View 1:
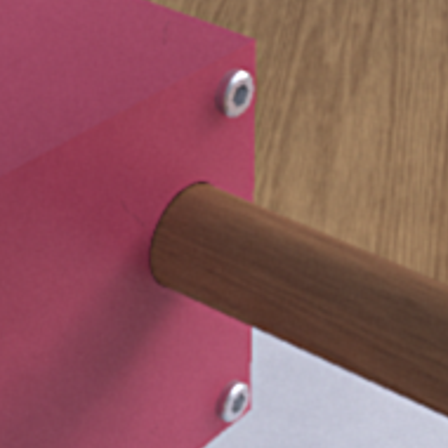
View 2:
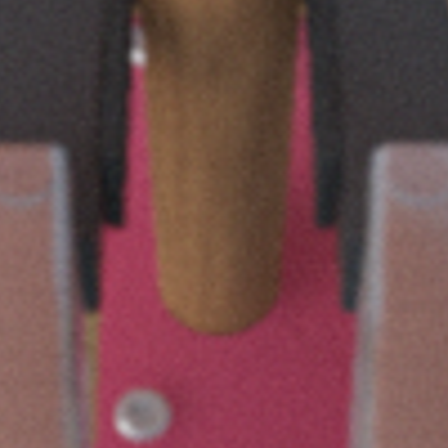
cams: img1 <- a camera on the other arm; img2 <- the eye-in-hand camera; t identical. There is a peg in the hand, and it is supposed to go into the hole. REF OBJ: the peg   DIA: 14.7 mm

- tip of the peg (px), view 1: [187, 235]
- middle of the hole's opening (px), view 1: [186, 235]
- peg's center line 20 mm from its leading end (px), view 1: [309, 289]
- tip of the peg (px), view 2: [219, 278]
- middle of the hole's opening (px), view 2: [219, 279]
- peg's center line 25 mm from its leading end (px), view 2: [220, 182]
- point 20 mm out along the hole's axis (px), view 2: [219, 205]
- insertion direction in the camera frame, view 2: [0.00, 0.63, 0.78]
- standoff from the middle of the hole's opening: 0.2 mm
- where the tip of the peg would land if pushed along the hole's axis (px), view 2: [219, 279]
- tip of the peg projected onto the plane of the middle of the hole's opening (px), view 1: [186, 235]
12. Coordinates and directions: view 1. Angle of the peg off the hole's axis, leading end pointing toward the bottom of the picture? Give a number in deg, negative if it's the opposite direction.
0
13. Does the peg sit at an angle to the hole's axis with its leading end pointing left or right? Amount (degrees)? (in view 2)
0 degrees
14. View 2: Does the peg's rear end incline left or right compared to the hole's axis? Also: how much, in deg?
0 degrees
